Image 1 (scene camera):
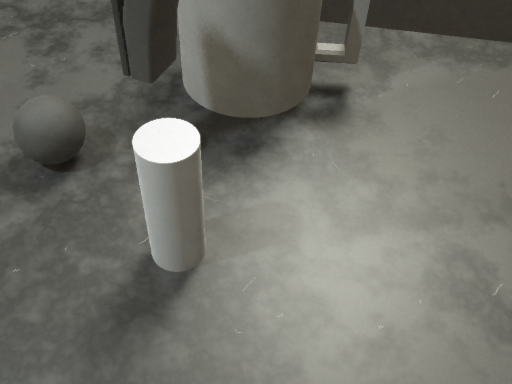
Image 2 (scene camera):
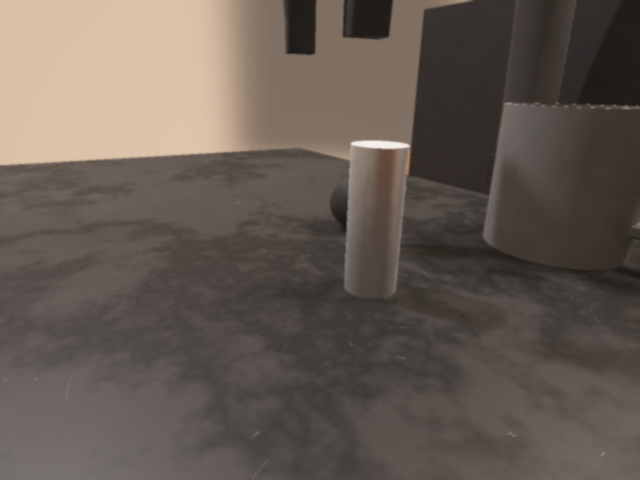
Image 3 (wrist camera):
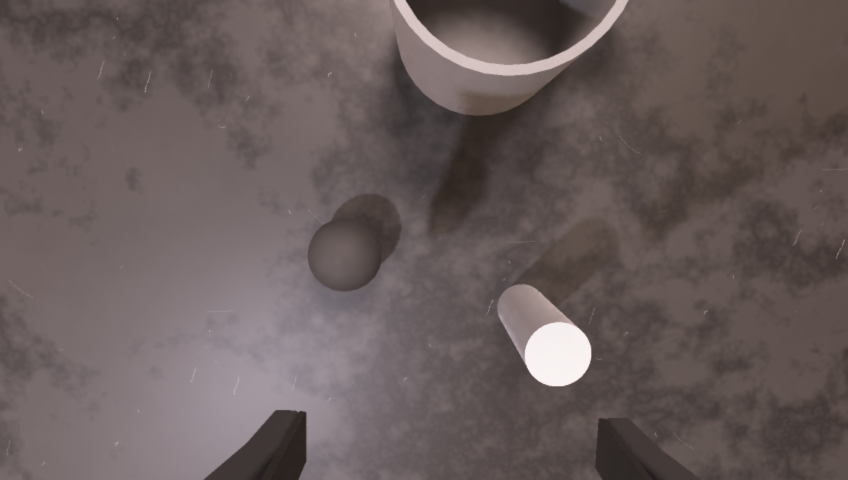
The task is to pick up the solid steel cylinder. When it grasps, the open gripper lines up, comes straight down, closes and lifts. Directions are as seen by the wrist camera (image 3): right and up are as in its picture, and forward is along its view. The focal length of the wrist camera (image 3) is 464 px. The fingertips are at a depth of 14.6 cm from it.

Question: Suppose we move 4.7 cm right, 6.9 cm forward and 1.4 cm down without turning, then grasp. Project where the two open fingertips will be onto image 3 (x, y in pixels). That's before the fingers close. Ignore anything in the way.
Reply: (445, 402) and (641, 406)

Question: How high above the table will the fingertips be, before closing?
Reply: 5.0 cm

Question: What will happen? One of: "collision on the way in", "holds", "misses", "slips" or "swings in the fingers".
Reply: misses

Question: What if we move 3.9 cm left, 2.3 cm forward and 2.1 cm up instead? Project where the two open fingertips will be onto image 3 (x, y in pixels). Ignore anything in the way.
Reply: (216, 351) and (466, 357)

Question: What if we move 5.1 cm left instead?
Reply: (145, 435) and (434, 442)

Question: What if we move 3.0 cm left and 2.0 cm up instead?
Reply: (210, 372) and (499, 379)

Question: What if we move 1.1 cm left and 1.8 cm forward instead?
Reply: (287, 414) and (545, 420)

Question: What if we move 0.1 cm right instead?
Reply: (308, 435) and (598, 442)
